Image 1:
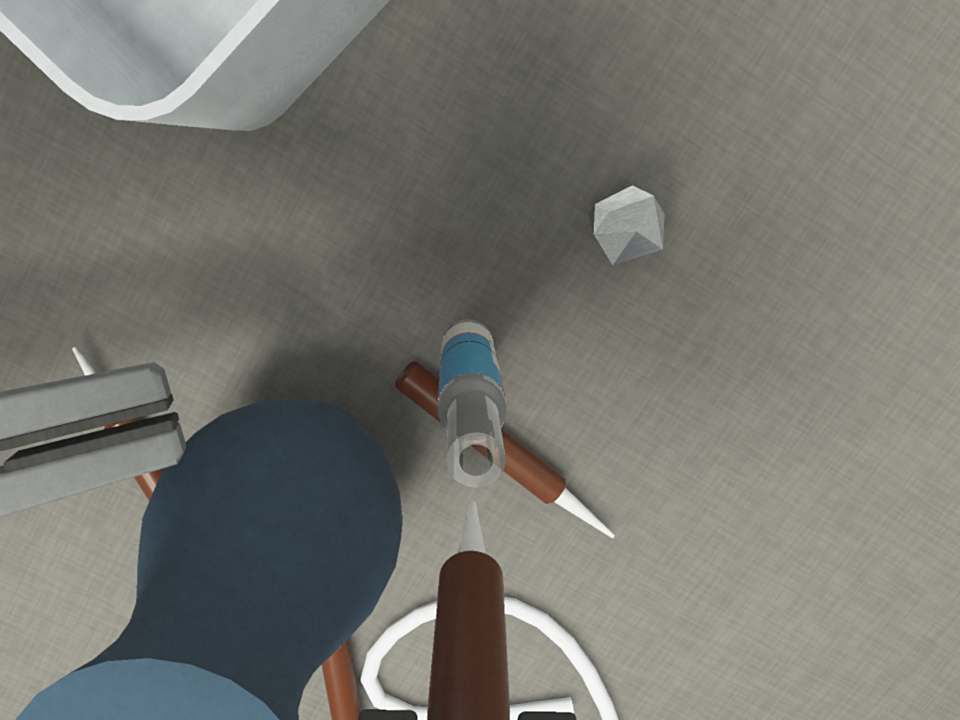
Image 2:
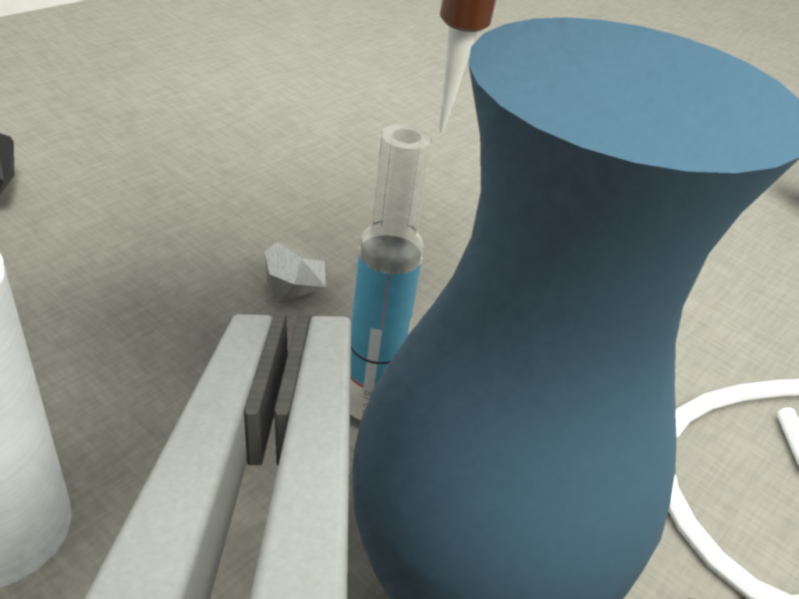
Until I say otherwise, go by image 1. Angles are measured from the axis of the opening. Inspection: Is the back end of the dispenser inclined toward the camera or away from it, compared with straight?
The back end is inclined 2.0° away from the camera.
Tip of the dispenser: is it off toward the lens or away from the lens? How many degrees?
Toward the lens, 2.0°
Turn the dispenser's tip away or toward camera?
away
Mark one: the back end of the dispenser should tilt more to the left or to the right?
right
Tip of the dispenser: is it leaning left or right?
Right.
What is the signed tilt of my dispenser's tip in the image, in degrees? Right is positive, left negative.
2.0°
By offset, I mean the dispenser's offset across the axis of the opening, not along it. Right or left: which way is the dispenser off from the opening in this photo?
It's off to the left.
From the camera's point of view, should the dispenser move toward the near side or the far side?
Toward the near side.
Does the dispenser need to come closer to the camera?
Yes.
